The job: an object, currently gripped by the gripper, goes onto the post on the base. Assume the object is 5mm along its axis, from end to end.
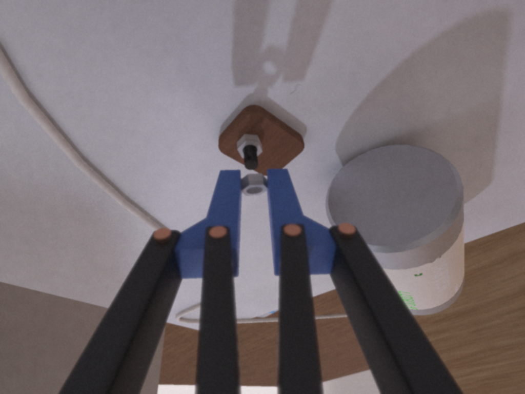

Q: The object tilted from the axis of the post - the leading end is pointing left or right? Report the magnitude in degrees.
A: 2° left

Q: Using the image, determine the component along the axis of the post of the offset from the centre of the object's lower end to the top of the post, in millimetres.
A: 8

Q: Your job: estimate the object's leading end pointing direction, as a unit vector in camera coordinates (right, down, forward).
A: [-0.13, -0.91, 0.39]

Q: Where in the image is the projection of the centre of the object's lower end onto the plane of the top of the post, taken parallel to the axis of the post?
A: (251,165)

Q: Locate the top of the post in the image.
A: (251,165)

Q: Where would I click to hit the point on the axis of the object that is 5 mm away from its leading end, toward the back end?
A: (254,190)

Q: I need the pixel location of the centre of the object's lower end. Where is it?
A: (253,179)

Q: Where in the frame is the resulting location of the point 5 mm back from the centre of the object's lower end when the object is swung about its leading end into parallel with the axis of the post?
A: (253,188)

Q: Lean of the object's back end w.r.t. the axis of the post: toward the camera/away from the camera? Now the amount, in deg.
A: 17° away

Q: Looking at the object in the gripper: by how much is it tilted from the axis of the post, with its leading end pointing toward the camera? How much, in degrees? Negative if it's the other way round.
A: 17

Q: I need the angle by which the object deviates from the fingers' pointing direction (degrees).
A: 32
